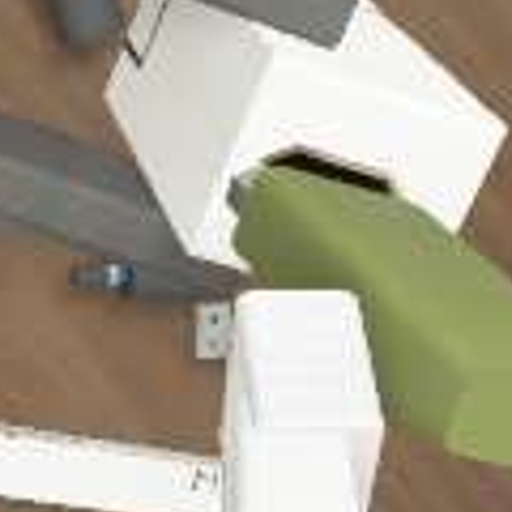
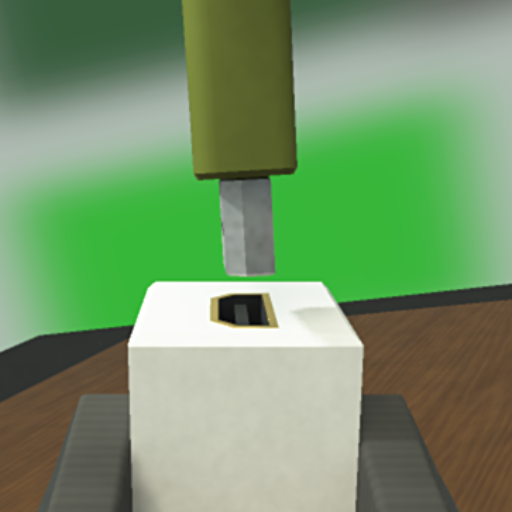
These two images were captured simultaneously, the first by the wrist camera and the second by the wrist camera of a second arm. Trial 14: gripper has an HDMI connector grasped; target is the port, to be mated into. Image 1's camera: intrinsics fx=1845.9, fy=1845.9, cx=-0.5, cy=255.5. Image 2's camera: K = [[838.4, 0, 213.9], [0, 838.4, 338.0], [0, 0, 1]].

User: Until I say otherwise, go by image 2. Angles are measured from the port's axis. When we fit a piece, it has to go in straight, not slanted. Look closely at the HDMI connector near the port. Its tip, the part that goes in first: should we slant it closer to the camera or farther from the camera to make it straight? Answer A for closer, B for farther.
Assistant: B
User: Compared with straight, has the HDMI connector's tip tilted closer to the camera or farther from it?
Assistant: Closer to the camera.
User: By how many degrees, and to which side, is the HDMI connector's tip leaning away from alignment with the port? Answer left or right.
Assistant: 3.7 degrees, right
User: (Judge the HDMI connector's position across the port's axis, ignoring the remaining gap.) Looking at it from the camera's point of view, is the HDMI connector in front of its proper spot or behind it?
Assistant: front
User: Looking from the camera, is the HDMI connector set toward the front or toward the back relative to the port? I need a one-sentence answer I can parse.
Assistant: It is set toward the front.
